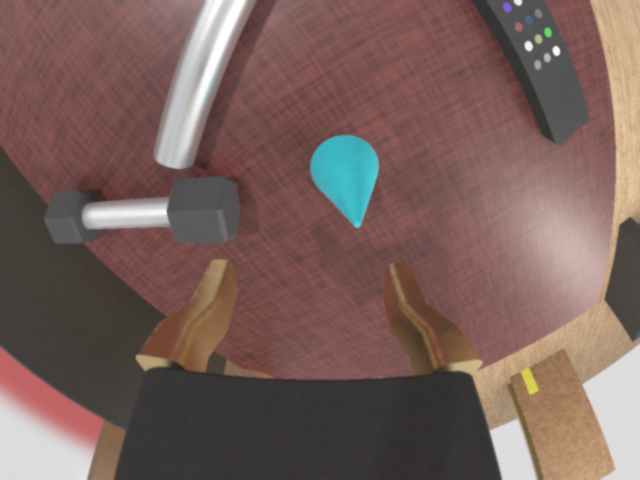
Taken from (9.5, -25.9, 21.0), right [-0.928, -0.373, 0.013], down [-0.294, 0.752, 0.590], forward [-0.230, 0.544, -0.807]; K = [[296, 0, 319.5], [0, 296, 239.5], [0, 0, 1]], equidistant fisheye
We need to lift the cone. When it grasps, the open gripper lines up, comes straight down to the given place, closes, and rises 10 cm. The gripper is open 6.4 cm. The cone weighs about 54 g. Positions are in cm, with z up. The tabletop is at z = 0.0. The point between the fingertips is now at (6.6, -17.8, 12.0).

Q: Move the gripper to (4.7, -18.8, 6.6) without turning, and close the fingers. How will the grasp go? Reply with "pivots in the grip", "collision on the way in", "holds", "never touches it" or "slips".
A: holds
